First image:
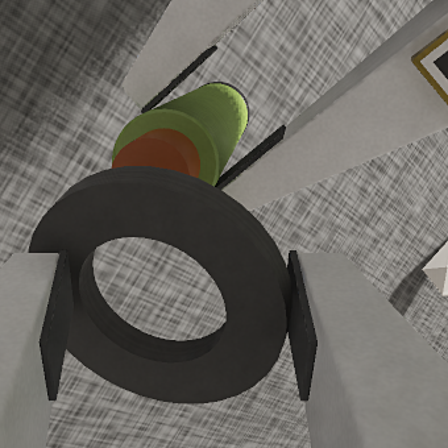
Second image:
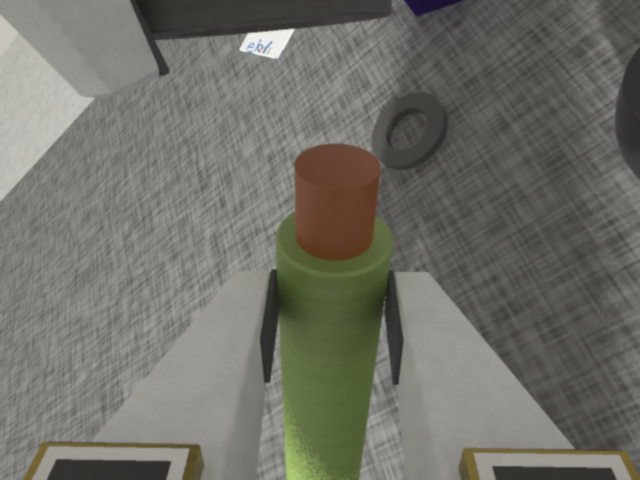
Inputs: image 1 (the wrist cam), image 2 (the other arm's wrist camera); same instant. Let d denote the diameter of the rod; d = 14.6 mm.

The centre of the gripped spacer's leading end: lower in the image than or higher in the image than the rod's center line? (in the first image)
lower

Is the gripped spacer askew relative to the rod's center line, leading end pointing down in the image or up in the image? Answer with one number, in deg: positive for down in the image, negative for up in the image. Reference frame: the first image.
-18

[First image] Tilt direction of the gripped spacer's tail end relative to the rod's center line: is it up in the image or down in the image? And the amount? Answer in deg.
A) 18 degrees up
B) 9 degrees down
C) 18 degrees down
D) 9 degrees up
C

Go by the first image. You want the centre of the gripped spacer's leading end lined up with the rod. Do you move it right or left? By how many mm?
left, 5.9 mm

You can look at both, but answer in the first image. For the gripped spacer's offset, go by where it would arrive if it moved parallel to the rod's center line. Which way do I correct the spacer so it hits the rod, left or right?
left

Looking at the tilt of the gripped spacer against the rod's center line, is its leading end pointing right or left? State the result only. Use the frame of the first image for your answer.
right

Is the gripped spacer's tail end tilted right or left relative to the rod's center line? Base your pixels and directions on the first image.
left
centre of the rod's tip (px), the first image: (149, 178)
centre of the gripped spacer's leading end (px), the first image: (161, 282)
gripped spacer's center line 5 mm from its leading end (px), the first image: (150, 302)
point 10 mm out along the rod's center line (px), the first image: (138, 189)
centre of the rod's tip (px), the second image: (337, 164)
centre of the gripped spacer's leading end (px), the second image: (255, 28)
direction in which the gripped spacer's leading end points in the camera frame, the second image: [0.09, 0.93, 0.35]
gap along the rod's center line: 20.8 mm
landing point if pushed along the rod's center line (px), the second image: (262, 151)
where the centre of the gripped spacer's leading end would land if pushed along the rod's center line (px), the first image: (182, 244)

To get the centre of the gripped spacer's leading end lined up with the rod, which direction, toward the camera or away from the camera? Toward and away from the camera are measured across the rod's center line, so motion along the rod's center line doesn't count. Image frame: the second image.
toward

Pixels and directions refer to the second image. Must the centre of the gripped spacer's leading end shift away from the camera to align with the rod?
no

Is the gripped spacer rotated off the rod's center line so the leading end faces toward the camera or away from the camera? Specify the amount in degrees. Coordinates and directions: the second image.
toward, 19 degrees

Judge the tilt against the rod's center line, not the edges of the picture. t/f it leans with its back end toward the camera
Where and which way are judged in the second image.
false
